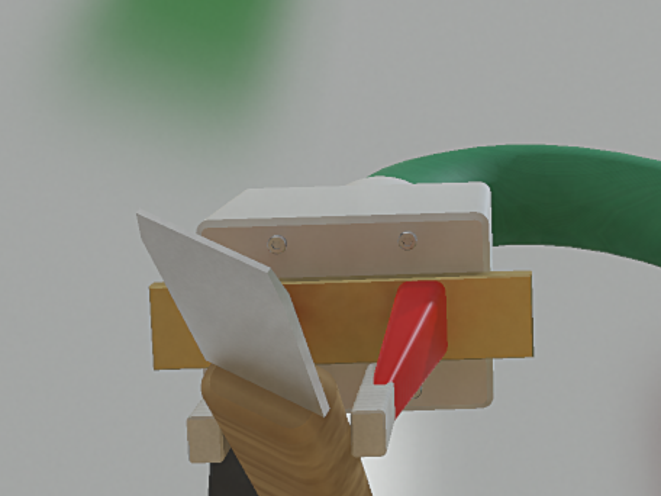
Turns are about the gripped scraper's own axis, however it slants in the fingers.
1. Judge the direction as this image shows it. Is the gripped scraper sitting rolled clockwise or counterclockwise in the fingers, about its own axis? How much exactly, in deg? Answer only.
Clockwise, 28 degrees
